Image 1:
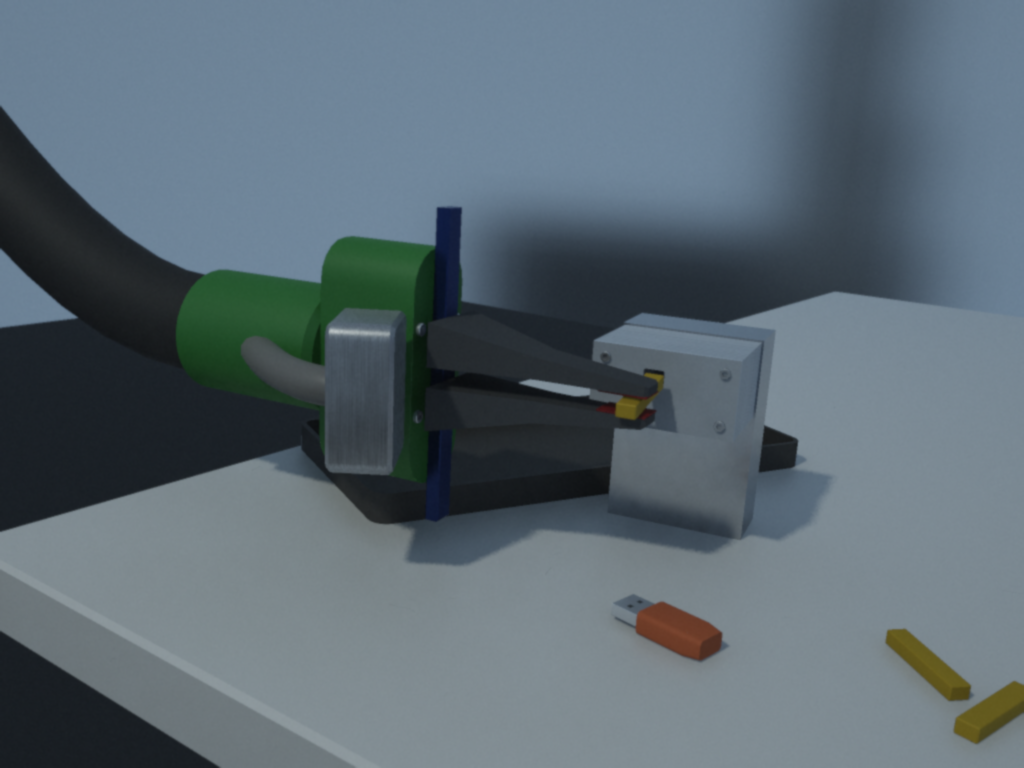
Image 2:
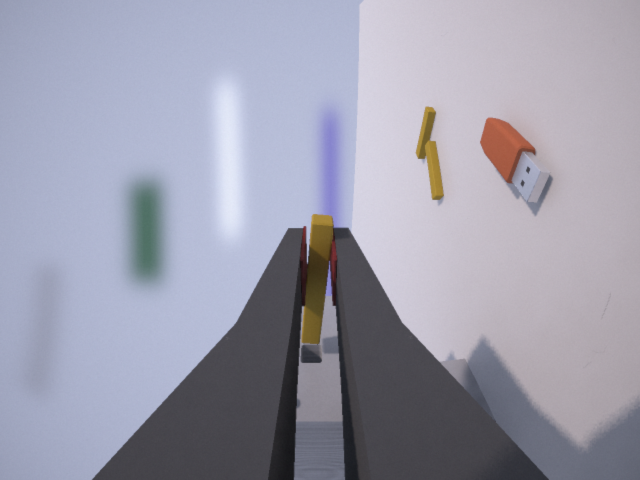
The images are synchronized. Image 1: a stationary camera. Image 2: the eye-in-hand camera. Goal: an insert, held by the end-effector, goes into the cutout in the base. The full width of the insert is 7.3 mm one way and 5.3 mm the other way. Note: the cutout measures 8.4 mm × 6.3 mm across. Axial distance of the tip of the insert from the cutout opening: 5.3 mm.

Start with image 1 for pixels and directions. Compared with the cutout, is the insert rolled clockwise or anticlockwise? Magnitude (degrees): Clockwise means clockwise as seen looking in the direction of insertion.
0°
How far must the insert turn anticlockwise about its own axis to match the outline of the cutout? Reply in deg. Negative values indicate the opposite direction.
0
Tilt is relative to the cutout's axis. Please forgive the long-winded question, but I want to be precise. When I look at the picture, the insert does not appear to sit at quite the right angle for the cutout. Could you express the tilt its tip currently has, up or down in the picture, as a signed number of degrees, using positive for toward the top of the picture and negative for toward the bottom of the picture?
+6°
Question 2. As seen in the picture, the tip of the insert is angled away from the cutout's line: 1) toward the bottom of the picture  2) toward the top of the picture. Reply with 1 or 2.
2
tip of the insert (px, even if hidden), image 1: (654, 380)
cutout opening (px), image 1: (653, 377)
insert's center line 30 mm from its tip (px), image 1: (631, 405)
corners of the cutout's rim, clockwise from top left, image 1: (643, 368), (664, 371), (663, 387), (642, 384)
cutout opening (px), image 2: (311, 353)
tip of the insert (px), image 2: (310, 336)
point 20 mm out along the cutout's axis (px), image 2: (310, 298)
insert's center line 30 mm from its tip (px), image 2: (320, 243)
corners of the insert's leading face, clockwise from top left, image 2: (303, 329), (318, 330), (318, 344), (302, 343)
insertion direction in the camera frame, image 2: [0.01, 0.92, 0.38]
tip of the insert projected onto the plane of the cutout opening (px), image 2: (310, 349)
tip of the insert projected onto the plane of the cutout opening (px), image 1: (658, 377)
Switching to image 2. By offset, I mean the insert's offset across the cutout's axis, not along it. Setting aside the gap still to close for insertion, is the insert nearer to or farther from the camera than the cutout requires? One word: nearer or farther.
farther
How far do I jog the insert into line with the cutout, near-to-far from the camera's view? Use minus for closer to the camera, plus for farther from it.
-1.8 mm
